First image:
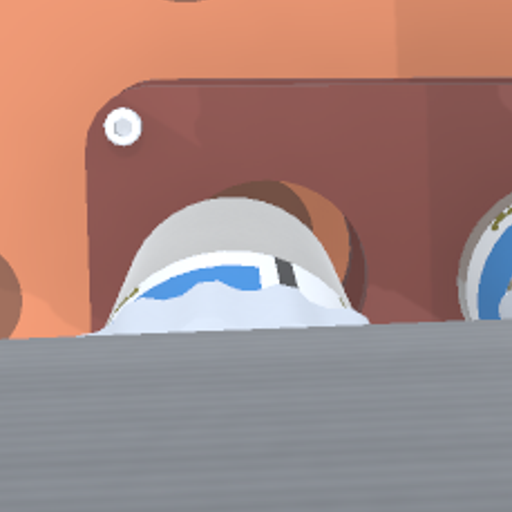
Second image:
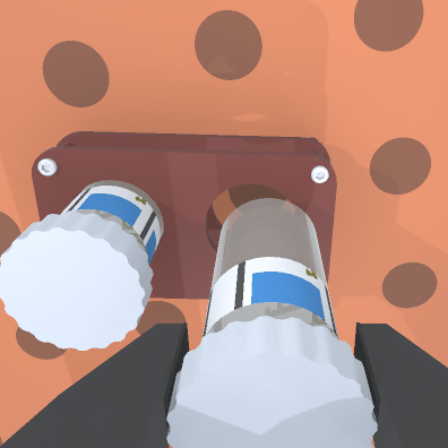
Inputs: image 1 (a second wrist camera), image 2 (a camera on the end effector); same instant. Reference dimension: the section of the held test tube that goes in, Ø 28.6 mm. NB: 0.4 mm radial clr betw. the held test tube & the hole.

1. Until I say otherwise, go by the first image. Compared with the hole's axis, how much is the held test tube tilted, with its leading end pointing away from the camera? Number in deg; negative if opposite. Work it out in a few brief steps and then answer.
If it were straight, the held test tube would be seen about 17° from end-on
It's seen about 16° from end-on
Its tail end leans 17 - 16 = 1° towards the camera, so its leading end points away from the camera
Answer: 1
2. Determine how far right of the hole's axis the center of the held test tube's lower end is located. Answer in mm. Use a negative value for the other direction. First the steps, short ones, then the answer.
Leading end at [231, 300], hole at [266, 280]
Gap along the axis ≈ 8.4 mm
Pushed straight in, it lands at [230, 283]
Its miss has a component of 35.5 px left
Scale that way ≈ 6.95 px/mm
Offset = 35.5 / 6.95 = 5.1 mm
Answer: -5.1
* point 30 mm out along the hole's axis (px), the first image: [281, 353]
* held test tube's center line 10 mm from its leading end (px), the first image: [232, 322]
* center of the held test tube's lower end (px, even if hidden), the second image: [268, 240]
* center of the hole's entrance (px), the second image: [252, 227]
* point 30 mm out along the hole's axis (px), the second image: [247, 283]
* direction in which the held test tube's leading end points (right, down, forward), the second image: [-0.01, -0.40, 0.92]
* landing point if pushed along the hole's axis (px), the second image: [268, 226]
